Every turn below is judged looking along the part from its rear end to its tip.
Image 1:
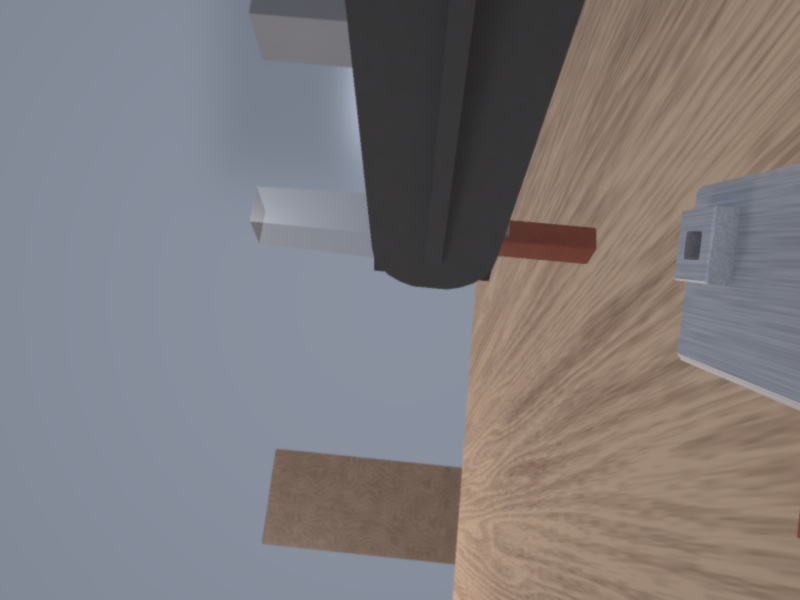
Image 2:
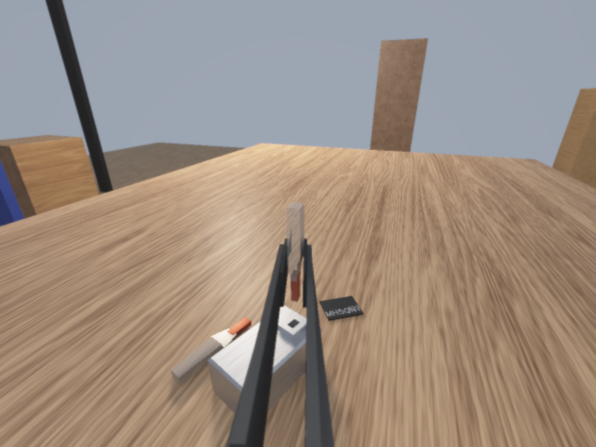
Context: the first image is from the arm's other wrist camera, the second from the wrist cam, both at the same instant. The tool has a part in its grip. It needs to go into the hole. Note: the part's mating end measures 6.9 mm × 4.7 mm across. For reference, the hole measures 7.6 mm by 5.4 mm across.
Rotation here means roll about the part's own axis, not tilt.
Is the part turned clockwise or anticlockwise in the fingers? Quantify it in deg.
13° clockwise

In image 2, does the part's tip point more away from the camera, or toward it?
away
